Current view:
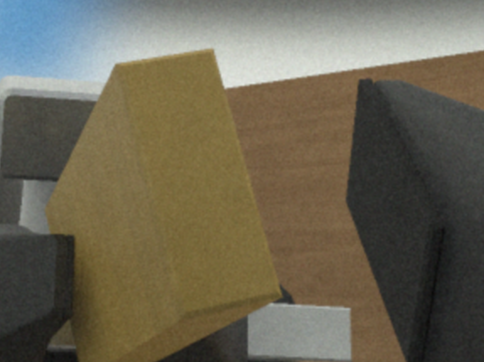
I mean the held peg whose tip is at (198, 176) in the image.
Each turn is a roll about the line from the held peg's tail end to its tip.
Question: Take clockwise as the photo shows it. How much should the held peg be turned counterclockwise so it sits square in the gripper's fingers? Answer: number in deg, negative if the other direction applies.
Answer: -15

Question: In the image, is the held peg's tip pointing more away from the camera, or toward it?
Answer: toward
